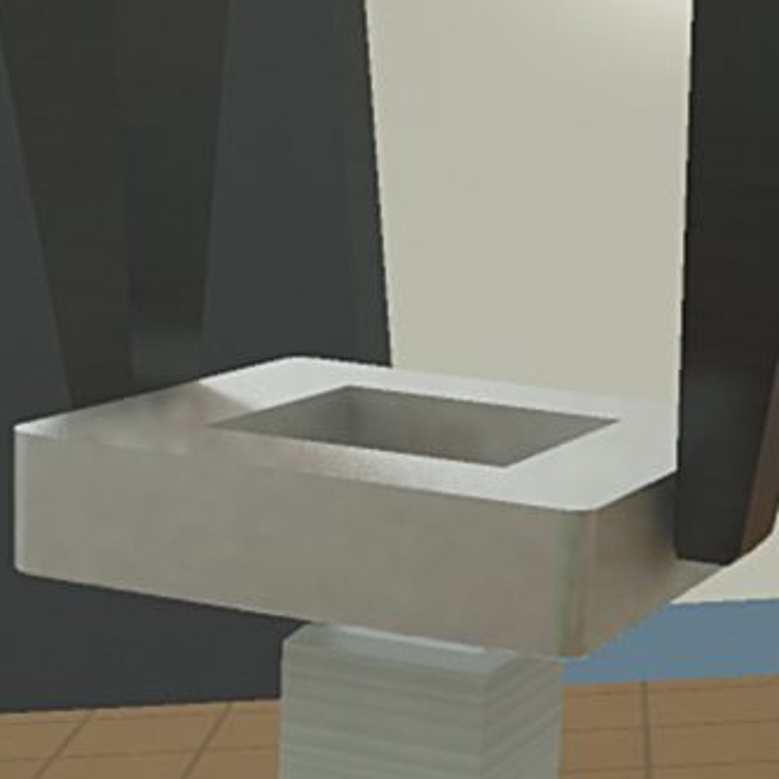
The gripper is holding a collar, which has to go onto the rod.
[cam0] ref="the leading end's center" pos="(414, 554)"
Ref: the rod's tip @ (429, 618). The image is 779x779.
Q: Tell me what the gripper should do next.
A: It's lined up and straight, so slide it straight on.
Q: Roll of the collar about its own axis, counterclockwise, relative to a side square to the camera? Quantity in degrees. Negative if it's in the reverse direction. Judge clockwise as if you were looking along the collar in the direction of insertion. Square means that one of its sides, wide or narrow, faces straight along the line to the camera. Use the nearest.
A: -24
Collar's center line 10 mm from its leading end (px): (418, 461)
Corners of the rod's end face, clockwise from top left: (304, 625), (386, 587), (549, 612), (477, 653)
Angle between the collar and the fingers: 0 degrees
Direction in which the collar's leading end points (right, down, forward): [-0.07, 0.96, 0.26]
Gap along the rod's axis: 7.1 mm
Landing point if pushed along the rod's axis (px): (411, 619)
